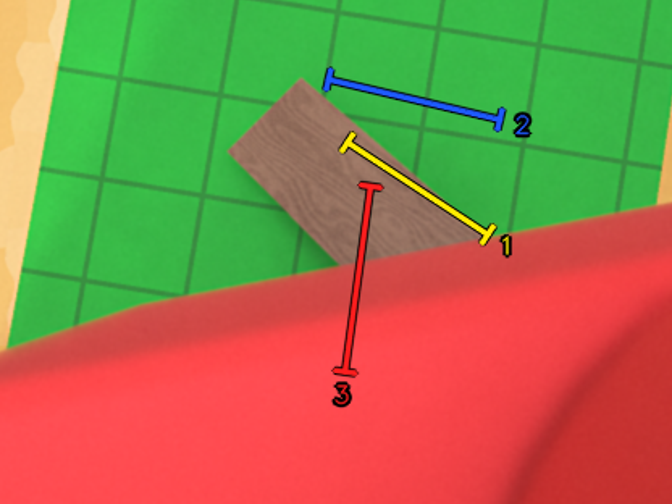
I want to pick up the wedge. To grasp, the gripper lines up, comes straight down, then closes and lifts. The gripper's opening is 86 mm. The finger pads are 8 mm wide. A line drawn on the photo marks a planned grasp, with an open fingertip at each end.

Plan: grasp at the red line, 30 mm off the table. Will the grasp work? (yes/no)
no
